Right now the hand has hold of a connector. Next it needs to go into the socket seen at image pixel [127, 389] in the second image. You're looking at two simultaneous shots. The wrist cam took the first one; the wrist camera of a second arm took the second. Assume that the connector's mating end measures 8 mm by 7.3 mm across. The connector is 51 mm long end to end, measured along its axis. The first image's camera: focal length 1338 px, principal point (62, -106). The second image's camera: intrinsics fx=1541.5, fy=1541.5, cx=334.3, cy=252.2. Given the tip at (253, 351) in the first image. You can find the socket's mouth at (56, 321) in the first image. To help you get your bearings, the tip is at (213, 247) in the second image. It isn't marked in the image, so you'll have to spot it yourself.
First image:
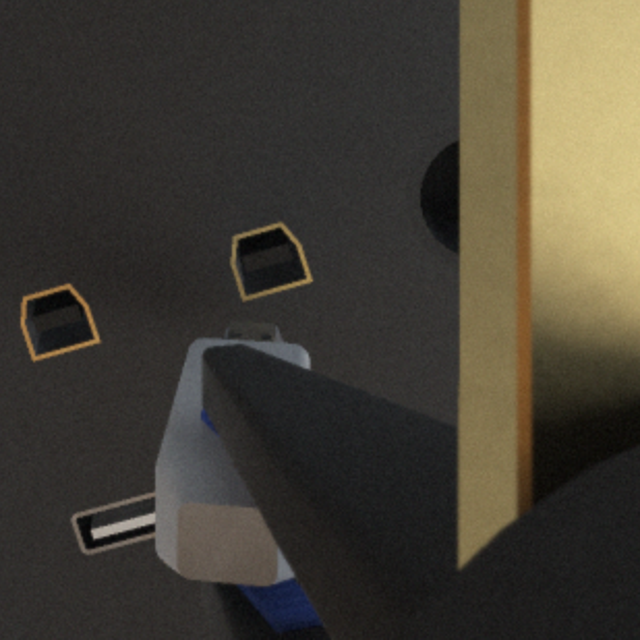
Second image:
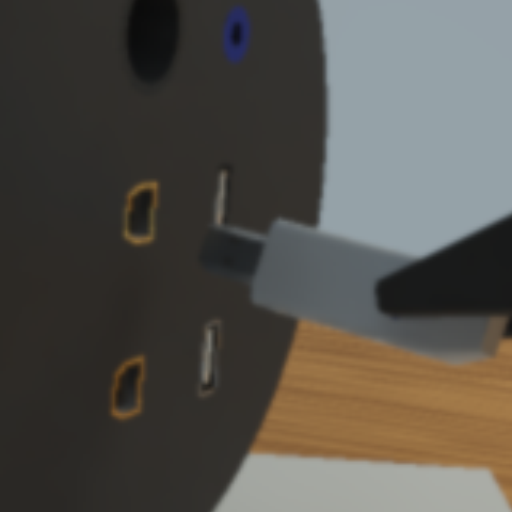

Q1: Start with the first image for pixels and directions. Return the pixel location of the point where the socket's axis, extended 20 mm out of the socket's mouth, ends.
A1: (42, 390)
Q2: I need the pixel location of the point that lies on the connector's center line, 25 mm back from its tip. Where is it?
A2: (242, 428)
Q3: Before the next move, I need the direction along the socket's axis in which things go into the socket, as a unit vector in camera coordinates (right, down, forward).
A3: [0.08, -0.09, 0.99]
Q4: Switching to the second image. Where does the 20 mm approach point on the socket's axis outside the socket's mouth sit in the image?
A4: (236, 412)
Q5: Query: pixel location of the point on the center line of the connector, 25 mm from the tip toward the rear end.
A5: (344, 284)
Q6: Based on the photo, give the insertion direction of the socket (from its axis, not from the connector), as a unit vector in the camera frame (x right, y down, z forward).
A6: [-0.92, -0.15, 0.37]
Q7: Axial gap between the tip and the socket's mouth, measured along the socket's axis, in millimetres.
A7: 10.3 mm
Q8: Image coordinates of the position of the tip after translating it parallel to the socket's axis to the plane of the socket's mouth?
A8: (158, 238)
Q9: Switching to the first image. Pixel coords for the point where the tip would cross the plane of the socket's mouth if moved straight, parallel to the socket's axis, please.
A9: (248, 317)
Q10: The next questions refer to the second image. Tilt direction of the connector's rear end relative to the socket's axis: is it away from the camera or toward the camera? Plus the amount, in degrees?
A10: 6° toward
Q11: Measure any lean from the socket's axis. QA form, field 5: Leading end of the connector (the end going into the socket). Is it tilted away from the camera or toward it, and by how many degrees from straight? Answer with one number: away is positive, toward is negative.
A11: 6°
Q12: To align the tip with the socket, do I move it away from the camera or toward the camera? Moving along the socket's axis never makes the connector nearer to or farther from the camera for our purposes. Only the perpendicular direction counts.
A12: toward
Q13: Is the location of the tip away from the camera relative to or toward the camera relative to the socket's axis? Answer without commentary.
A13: away
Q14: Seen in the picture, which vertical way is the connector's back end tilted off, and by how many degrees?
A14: Down, 6°
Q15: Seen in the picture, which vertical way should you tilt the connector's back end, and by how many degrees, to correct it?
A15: Up, 6°
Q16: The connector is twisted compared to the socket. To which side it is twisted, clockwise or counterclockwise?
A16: Clockwise
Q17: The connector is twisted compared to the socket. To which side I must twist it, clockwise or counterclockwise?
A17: Counterclockwise
